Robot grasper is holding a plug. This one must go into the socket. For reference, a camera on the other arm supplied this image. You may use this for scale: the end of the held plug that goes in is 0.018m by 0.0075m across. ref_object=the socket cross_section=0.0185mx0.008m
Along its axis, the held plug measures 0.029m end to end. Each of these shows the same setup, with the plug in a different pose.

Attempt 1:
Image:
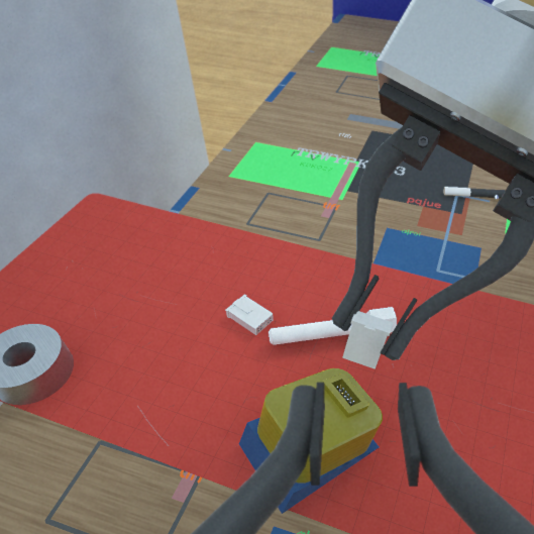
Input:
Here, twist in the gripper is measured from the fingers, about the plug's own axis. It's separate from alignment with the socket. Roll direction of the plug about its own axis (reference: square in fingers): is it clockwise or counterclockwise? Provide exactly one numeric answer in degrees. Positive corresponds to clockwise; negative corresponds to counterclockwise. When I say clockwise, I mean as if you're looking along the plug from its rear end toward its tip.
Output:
-11

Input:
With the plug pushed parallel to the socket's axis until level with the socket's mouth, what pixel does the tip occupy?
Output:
(346, 392)

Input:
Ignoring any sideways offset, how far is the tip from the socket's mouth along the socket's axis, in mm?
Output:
28 mm

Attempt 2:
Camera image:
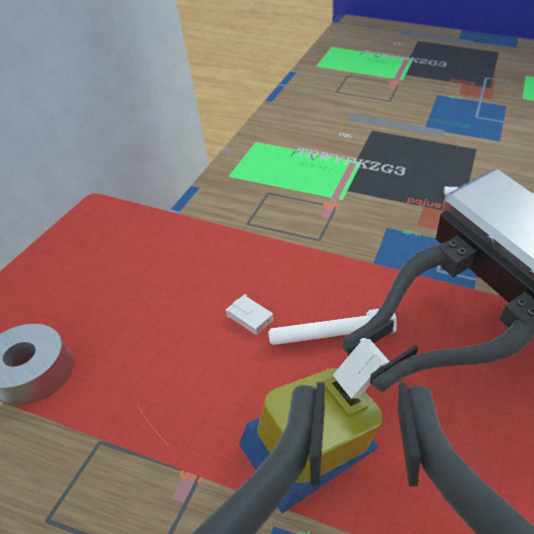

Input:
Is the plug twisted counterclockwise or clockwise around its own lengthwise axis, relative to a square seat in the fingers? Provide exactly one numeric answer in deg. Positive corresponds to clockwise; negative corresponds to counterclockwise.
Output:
0

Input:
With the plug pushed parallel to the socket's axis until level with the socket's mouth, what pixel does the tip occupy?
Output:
(344, 389)

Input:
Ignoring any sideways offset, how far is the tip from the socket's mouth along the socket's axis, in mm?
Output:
2 mm

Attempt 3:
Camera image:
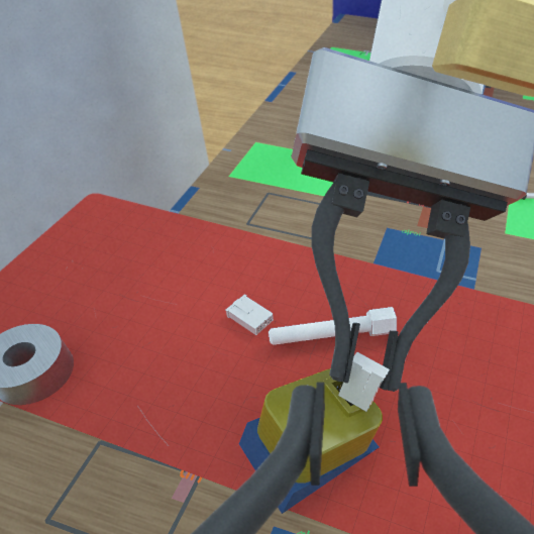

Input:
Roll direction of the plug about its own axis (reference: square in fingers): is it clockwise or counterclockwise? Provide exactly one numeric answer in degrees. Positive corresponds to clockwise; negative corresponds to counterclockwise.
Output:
27

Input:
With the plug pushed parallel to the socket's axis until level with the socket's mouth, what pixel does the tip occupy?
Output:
(354, 399)

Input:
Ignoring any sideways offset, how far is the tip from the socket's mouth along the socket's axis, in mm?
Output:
0 mm
